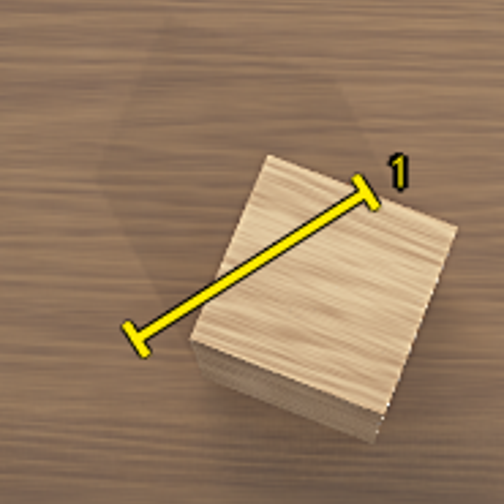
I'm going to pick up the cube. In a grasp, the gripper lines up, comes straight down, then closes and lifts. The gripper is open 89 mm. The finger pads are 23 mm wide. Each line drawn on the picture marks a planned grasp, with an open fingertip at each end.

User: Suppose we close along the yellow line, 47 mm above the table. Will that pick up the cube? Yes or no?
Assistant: No
